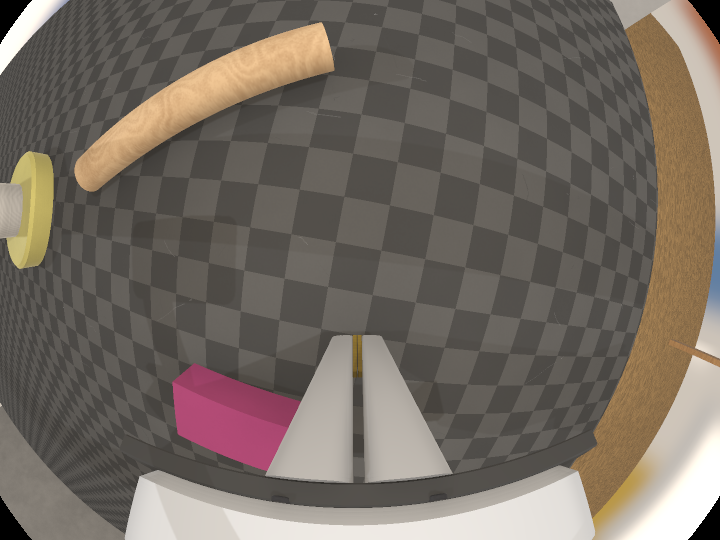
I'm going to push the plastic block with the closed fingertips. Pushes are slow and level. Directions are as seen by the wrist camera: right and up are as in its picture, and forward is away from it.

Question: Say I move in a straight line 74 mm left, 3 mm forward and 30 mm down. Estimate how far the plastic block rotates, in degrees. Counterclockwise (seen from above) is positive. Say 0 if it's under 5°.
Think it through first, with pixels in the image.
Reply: The push goes from (357, 338) to (198, 389).
In the image, it goes mostly left.
The center of mass is at (242, 424). Projected to the push's height, it's at (245, 418).
The push's line passes above the center of mass.
Pushing left, above the center of mass, turns it counterclockwise.
Answer: 23
